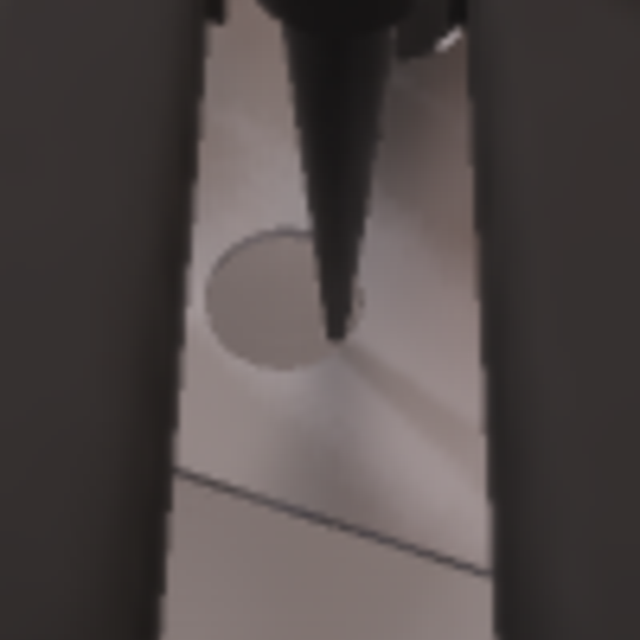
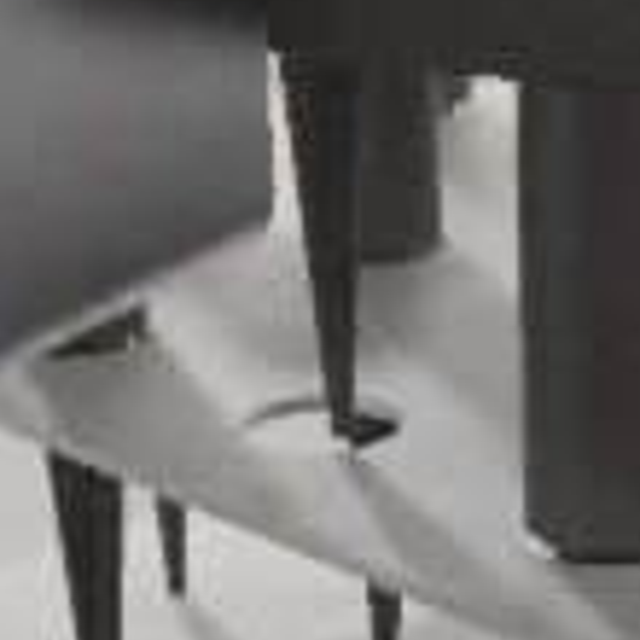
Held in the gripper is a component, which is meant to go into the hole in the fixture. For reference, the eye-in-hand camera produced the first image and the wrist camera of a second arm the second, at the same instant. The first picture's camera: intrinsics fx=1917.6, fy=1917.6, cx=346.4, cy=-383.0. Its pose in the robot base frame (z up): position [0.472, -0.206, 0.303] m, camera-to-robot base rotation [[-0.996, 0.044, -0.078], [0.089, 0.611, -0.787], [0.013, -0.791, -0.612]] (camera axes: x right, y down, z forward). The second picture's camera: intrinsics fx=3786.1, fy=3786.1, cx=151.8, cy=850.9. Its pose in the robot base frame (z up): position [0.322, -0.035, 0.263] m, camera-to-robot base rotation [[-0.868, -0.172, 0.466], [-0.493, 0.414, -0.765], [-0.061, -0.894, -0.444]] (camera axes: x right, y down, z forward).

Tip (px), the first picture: (336, 333)
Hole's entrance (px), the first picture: (284, 296)
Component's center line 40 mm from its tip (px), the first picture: (339, 36)
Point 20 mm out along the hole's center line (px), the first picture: (282, 158)
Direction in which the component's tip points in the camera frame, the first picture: [-0.01, 0.78, 0.62]
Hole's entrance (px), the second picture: (322, 423)
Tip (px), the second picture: (342, 435)
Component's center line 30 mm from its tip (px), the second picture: (322, 83)
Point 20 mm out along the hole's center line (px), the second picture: (312, 195)
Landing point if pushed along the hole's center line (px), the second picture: (342, 447)
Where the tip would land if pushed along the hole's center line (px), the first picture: (336, 340)
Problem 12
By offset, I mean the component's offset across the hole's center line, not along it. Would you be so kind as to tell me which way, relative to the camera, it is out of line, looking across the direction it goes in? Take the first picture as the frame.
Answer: Toward the camera
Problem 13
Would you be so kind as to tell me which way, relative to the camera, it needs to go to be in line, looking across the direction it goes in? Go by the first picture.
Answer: Away from the camera
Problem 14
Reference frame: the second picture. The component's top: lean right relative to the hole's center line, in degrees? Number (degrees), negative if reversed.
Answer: -1
